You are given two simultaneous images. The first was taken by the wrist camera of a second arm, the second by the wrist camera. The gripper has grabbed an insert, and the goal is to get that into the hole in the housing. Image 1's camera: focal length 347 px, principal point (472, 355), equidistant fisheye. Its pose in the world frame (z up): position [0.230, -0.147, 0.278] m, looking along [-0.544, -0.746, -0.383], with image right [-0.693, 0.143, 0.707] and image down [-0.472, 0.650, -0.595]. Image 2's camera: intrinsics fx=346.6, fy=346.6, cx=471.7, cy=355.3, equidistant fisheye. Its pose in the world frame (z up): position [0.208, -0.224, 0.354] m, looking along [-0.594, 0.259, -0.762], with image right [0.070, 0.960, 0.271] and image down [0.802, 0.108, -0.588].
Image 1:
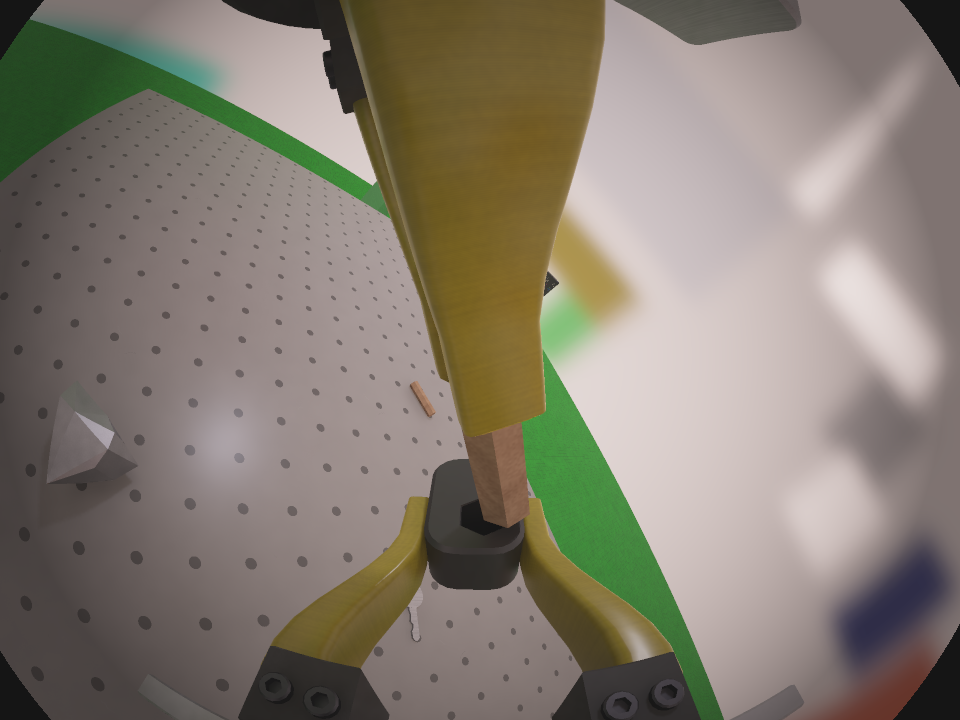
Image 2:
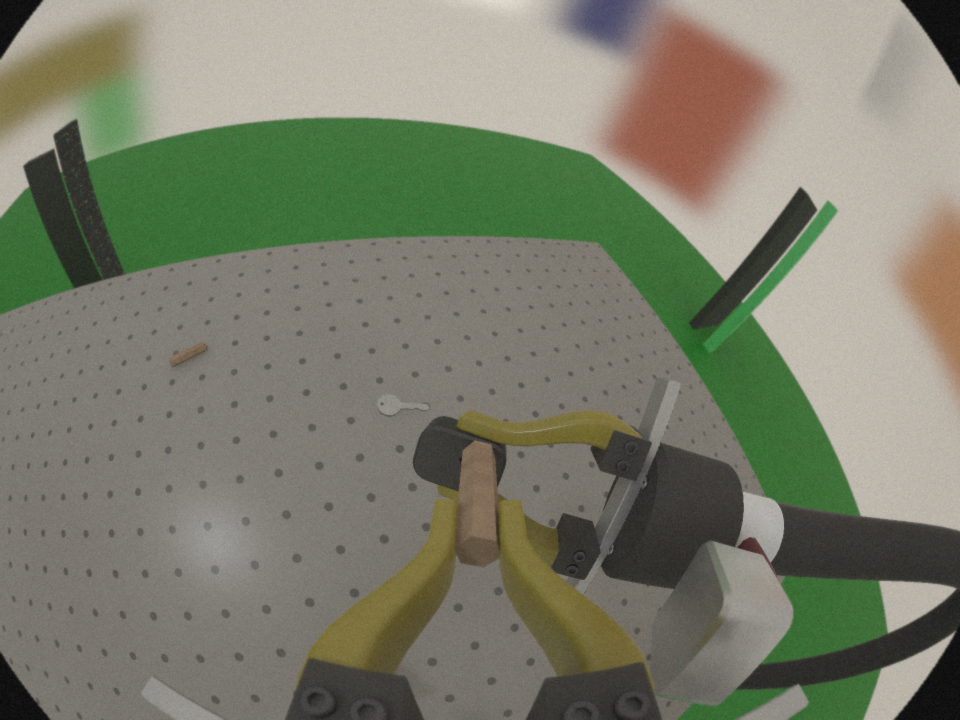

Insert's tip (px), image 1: (505, 507)
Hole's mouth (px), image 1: (483, 515)
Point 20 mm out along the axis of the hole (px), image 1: (485, 457)
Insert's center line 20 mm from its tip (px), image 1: (497, 453)
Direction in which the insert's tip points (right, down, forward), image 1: [0.16, 0.87, 0.46]
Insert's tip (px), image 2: (479, 454)
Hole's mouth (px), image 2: (475, 463)
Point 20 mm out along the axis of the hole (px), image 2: (471, 483)
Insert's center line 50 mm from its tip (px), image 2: (478, 544)
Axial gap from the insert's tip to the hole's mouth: 3 mm
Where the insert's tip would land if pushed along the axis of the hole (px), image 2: (479, 451)
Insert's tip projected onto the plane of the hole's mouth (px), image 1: (505, 515)
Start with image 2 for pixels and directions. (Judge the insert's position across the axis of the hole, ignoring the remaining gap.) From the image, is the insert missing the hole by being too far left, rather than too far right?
No
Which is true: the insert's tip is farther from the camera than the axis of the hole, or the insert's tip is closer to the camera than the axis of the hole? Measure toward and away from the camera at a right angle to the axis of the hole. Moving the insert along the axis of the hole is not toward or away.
Closer
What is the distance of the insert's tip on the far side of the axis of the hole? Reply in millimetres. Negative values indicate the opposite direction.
-6
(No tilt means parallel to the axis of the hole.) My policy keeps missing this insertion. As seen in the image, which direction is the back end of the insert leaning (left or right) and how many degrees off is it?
Right, 6 degrees
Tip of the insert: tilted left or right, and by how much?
Left by 6°
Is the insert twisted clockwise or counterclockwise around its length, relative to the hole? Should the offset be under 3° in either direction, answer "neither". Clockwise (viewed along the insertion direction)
neither
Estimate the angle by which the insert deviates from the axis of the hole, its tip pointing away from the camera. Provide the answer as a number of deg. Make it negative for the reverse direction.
-10
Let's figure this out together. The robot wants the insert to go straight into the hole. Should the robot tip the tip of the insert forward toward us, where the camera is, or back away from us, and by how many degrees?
Back away from us, 10 degrees.
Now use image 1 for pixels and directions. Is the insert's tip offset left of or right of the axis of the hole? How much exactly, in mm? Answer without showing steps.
Right, 6 mm
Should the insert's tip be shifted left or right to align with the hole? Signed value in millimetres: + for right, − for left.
-6
